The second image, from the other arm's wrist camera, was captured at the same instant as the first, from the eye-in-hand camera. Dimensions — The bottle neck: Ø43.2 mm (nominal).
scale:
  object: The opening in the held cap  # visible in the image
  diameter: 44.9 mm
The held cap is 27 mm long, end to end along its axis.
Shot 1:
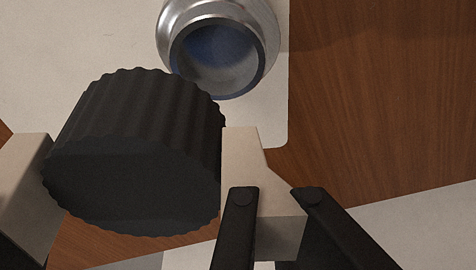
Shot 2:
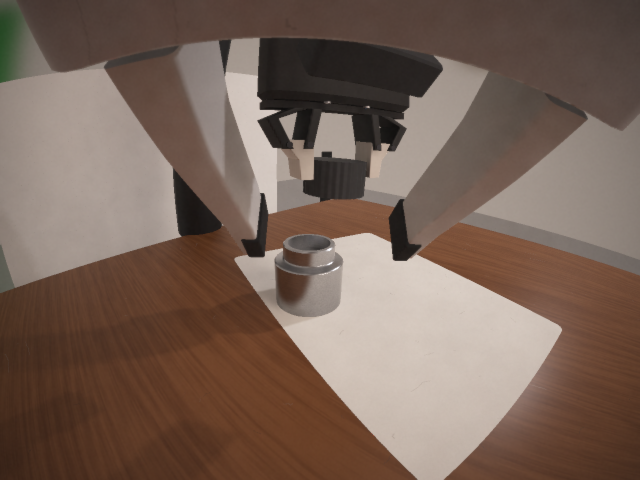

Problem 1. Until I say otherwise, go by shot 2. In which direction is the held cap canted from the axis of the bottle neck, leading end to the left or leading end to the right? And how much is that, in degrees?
left, 1.8°
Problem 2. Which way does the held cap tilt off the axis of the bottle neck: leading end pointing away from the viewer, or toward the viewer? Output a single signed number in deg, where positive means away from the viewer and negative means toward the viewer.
-0.4
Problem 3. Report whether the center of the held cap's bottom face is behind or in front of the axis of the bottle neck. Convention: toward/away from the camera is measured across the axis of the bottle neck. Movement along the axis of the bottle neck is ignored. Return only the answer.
behind
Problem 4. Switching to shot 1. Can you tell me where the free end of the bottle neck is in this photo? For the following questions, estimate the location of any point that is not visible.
(217, 63)
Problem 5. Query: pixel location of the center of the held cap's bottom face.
(155, 128)
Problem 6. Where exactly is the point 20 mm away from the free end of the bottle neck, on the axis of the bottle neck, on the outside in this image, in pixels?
(216, 92)
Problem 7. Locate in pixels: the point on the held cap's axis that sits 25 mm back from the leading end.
(138, 189)
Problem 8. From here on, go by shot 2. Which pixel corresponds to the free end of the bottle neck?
(309, 242)
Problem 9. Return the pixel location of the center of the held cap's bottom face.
(333, 192)
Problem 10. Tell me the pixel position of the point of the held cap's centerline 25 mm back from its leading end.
(335, 162)
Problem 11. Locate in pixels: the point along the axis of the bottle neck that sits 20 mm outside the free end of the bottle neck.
(309, 219)
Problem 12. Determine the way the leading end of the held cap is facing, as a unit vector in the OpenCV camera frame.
[-0.06, 0.94, 0.34]
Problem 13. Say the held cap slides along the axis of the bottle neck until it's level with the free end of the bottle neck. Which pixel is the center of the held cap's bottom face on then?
(331, 239)
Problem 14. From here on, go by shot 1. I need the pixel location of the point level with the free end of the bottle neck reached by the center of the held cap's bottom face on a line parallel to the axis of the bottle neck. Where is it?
(170, 63)
